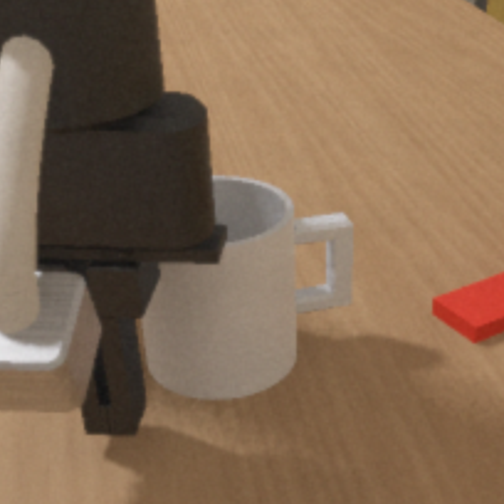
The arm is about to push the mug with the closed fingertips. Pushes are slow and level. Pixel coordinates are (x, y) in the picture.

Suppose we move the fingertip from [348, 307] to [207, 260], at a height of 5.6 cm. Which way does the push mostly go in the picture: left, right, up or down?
left

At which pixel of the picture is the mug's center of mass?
[231, 293]

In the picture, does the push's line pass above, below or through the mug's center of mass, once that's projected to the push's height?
Below it

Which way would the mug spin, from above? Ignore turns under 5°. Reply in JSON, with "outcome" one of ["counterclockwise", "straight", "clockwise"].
{"outcome": "clockwise"}
